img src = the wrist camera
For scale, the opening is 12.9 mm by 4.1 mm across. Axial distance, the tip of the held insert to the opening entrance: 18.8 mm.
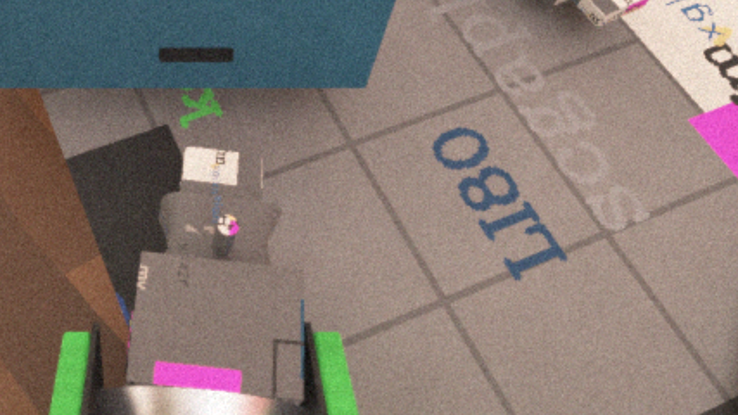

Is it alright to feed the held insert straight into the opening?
Not yet. Swing the held insert's rear end 5° right, pivoting on its tip. Twist it 5° counterclockwise, as seen from its rear end. Move the held insert 4.2 mm left and 2.4 mm to the near side. Then slide it straight in.

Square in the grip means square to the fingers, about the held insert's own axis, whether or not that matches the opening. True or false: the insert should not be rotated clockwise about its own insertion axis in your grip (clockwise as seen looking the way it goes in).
True

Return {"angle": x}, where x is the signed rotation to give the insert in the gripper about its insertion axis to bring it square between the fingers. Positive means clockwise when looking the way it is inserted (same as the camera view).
{"angle": -5}

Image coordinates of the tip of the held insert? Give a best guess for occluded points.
(223, 156)

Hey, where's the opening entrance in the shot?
(196, 55)

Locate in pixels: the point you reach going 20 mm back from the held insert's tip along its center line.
(215, 271)

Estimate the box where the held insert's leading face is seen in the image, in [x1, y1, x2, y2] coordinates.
[185, 146, 261, 166]

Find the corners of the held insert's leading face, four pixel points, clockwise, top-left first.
(187, 146), (261, 155), (257, 166), (185, 157)

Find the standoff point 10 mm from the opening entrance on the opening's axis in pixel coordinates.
(196, 103)

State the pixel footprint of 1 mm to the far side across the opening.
3.5

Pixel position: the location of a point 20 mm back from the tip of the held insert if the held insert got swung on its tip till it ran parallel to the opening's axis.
(226, 272)

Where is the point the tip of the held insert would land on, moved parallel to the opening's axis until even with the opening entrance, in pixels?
(220, 62)
